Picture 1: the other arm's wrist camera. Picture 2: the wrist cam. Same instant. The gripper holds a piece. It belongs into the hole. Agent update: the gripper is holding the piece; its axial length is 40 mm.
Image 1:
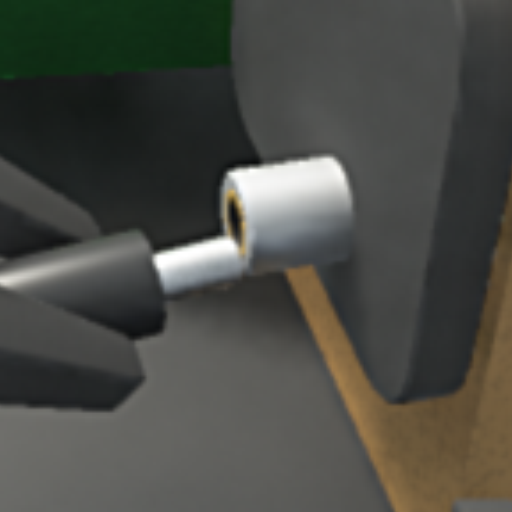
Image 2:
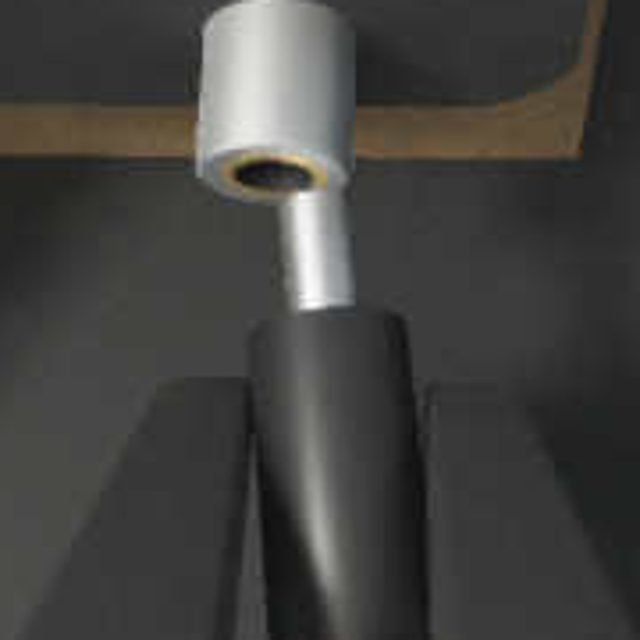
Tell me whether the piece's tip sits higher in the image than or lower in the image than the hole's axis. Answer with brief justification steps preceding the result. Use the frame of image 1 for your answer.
Tip at [238, 259], hole at [235, 224]
Gap along the axis ≈ 0.4 mm
Pushed straight in, it lands at [241, 258]
Its miss has a component of 34.8 px toward the bottom of the picture
Scale that way ≈ 8.92 px/mm
Offset = 34.8 / 8.92 = 3.9 mm
Final answer: Lower
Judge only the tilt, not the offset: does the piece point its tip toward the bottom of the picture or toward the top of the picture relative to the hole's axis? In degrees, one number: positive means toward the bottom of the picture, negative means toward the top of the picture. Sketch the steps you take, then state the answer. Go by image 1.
Tip at [238, 259]
20 mm back along its center line: [69, 301]
If it were straight, that would be at [64, 286]
The difference has a component of 15.3 px toward the bottom of the picture
At about 9.23 px/mm, that's 15.3 / 9.23 = 1.7 mm
Its rear end leans asin(1.7 / 20) = 5° that way, so its tip points toward the top of the picture
Final answer: -5
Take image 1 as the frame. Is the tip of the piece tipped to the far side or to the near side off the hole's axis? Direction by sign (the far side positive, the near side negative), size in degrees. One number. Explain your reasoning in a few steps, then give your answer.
If it were straight, the piece would be seen about 76° from end-on
It's seen about 71° from end-on
Its rear end leans 76 - 71 = 5° to the near side, so its tip points to the far side
Final answer: 5
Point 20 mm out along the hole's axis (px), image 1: [61, 250]
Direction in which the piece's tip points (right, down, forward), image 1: [0.93, -0.21, 0.30]
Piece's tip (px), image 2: [313, 194]
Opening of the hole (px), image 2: [273, 176]
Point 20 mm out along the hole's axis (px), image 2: [261, 441]
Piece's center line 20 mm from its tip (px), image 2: [338, 456]
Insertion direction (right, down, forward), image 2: [0.03, -0.87, 0.49]
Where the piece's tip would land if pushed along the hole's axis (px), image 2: [314, 190]
